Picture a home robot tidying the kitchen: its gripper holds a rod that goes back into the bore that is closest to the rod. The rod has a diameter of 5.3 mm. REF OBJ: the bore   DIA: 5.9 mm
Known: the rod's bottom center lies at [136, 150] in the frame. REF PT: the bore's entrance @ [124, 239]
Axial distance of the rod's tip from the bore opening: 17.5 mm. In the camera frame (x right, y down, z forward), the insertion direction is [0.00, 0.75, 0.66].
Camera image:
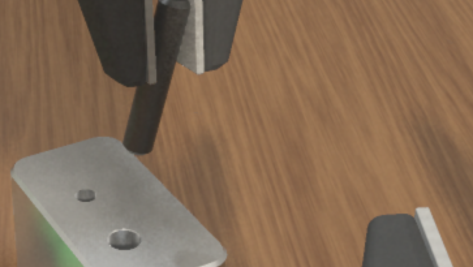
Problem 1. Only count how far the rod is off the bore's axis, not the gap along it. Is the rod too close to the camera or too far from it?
Too far
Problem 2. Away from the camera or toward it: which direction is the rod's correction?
Toward the camera.
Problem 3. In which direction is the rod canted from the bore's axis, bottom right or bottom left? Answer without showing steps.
left
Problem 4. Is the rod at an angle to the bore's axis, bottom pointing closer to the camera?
yes
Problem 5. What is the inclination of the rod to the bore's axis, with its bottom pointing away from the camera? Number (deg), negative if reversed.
-5
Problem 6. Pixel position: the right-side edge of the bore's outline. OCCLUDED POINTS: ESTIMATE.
[140, 239]
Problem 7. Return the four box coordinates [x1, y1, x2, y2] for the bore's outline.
[107, 229, 140, 249]
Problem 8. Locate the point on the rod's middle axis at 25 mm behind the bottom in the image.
[172, 12]
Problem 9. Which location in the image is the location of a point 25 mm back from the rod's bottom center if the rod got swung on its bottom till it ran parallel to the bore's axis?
[139, 14]
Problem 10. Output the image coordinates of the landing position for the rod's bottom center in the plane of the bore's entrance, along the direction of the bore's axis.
[135, 231]
